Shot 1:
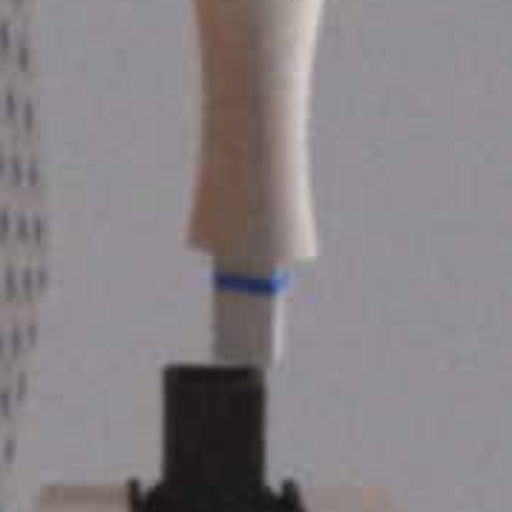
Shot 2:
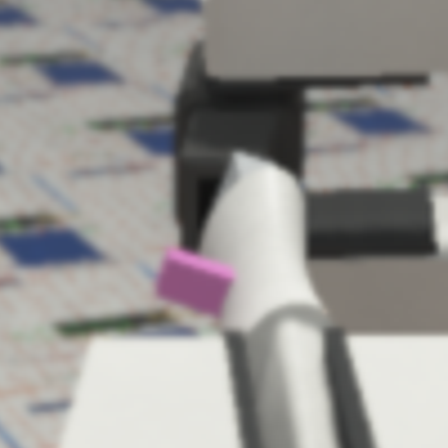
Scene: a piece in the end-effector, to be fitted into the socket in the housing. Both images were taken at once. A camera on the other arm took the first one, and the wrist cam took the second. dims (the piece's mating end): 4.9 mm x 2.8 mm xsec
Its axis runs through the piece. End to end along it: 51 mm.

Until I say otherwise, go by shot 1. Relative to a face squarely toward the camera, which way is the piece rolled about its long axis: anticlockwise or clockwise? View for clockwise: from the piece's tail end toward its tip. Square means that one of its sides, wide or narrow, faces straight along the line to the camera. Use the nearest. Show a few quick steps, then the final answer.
Across its tip, its midline runs from [217, 353] to [278, 363]
Square to the camera, that would run from [216, 357] to [279, 359]
So it's rolled about 17° clockwise
Final answer: Clockwise
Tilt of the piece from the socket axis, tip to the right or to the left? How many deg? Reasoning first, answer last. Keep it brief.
Tip at [247, 358]
20 mm back along its center line: [253, 108]
If it were straight, that would be at [252, 100]
The difference has a component of 1.2 px to the right
At about 13.54 px/mm, that's 1.2 / 13.54 = 0.1 mm
Its tail end leans asin(0.1 / 20) = 0° that way
Final answer: 0°
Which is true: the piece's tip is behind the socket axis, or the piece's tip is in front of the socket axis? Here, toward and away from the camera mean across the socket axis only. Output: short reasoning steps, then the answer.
Shot 1: tip at [247, 358], socket at [214, 374]
Shot 2: tip at [242, 191], socket at [222, 217]
Let g be the gap along the axis, d the offset away from shot 1's camera, and s the offset to the right in shot 1
s ≈ 2.6 mm
In shot 1 it looks 1.3 mm out along the axis: 0.95 g + 0.3 d = 1.3
In shot 2 it looks 0.9 mm across the axis (right is positive): -0.98 d - 0.18 s = 0.9
Solving: g = 1.8 mm, d = -1.4 mm
Final answer: In front
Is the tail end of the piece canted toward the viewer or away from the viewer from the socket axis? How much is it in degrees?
8° toward
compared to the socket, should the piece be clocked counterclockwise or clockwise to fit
counterclockwise
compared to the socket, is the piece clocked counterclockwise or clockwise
clockwise
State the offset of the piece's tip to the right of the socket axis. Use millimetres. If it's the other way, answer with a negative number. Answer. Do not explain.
2.6
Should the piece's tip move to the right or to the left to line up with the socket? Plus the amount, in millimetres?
2.6 mm left
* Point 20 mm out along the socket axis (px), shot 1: [217, 120]
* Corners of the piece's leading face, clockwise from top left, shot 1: [223, 346], [283, 356], [272, 370], [211, 360]
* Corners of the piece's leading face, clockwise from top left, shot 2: [235, 151], [275, 164], [249, 231], [209, 218]
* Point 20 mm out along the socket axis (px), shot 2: [194, 340]
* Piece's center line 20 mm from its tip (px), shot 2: [264, 313]
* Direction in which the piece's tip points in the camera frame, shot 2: [0.00, -0.18, 0.98]
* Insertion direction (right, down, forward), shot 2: [0.13, -0.18, 0.97]
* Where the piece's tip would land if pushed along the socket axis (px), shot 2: [244, 182]
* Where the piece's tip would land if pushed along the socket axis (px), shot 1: [247, 380]
